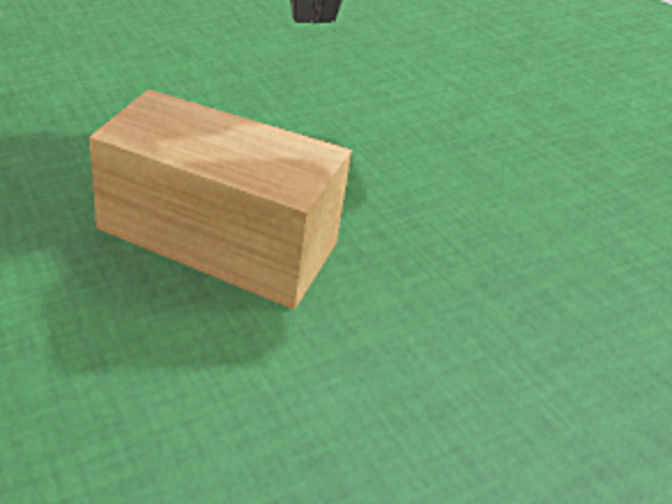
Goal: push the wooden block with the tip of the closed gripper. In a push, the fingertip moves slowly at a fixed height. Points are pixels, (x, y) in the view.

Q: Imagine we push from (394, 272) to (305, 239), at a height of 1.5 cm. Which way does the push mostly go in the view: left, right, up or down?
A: left

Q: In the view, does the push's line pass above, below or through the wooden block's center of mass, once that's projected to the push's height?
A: Through it

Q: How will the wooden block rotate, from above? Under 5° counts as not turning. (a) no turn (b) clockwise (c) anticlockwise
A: a
